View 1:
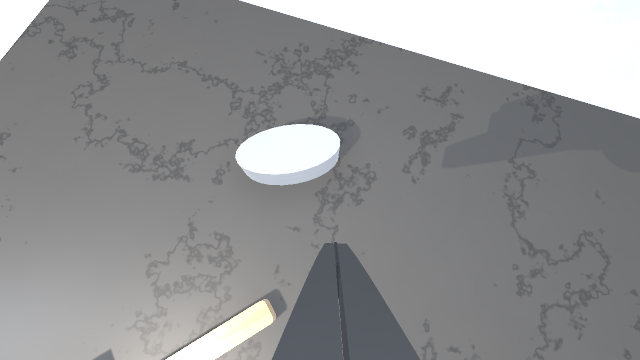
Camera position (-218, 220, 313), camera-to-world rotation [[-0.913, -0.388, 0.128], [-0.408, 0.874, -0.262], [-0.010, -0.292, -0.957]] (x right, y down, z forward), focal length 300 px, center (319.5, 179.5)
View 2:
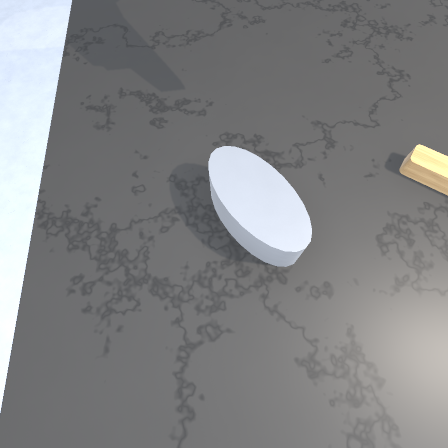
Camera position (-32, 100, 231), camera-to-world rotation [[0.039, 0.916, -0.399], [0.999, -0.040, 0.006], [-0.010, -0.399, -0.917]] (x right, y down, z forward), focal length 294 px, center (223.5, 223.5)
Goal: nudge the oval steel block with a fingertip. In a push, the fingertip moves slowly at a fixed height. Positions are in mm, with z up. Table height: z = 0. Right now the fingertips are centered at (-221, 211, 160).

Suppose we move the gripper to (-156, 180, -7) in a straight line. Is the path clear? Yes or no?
No
